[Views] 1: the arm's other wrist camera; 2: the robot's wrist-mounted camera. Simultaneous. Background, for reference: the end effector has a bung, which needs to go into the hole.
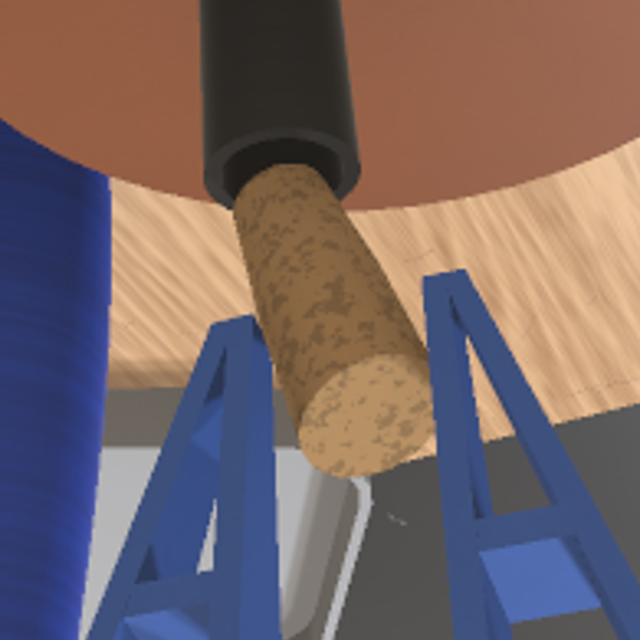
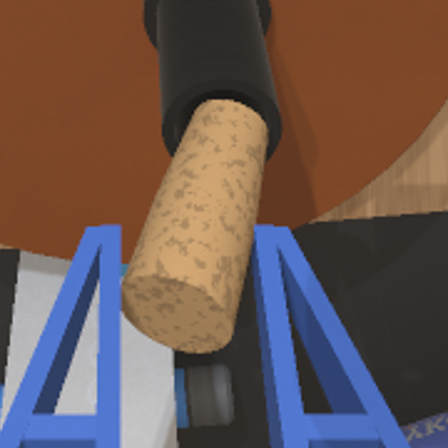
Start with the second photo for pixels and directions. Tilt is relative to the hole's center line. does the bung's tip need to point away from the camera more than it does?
yes
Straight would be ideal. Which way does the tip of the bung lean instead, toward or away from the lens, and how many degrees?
Toward the lens, 10.0°
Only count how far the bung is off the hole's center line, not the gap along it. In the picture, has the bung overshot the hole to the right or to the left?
It has overshot to the right.
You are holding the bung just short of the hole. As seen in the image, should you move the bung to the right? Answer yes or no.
No
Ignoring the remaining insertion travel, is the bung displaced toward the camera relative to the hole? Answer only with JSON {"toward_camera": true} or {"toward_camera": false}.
{"toward_camera": true}
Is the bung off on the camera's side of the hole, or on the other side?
the camera's side
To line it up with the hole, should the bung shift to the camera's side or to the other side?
the other side
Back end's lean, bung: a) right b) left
b
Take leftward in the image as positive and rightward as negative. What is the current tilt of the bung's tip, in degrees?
-19.5°
